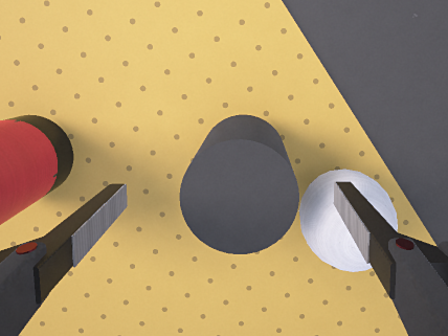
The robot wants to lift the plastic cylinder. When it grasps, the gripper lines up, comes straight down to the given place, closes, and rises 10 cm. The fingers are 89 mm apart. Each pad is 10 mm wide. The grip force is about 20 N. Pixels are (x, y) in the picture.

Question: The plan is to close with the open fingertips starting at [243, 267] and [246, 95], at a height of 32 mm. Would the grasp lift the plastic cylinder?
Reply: Yes.
